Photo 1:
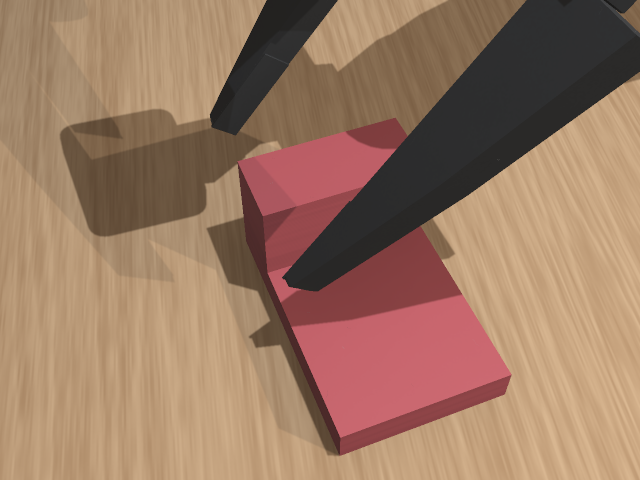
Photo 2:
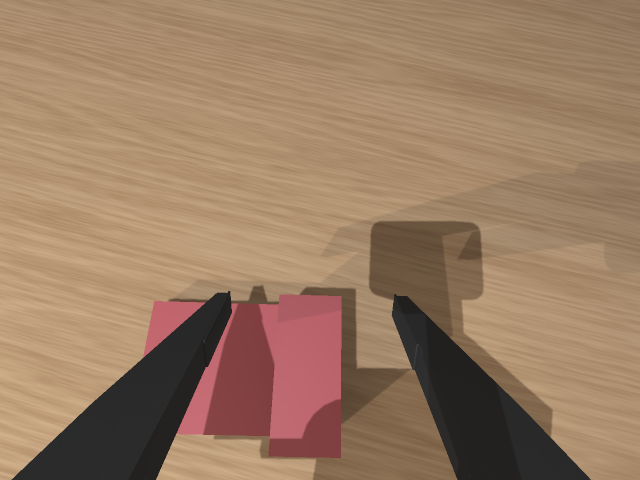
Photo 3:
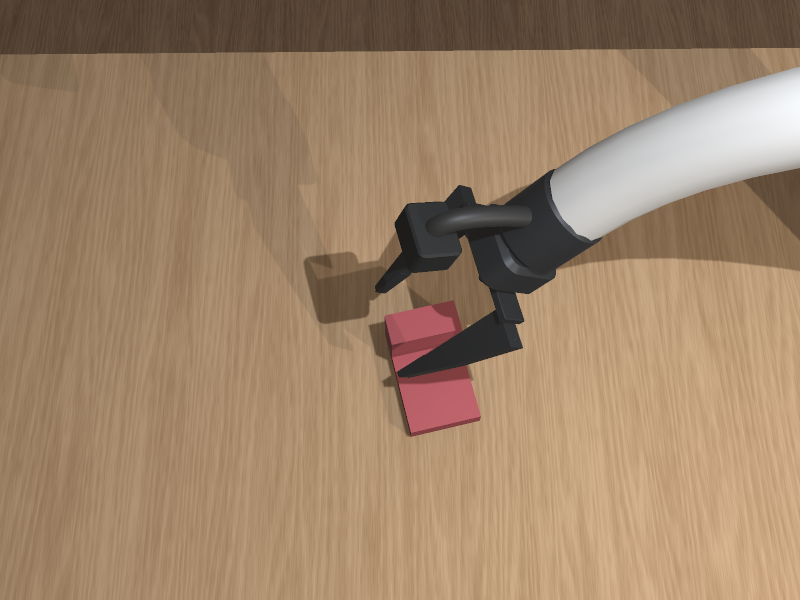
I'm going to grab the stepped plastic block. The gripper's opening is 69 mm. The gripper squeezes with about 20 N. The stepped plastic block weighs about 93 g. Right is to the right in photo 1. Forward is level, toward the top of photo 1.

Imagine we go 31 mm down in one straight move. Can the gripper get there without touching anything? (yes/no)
no
